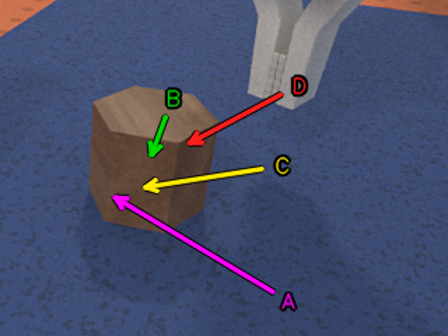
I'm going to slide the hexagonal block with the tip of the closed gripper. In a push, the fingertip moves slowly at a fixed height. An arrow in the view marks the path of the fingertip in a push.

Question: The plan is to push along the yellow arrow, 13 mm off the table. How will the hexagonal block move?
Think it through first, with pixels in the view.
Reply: The push goes from (262, 168) to (145, 187).
In the view, it goes mostly left.
The center of mass is at (149, 156). Projected to the push's height, it's at (148, 165).
The push's line passes below the center of mass.
Pushing left, below the center of mass, turns it clockwise.
Answer: It slides, and turns clockwise by about 50° (seen from above).
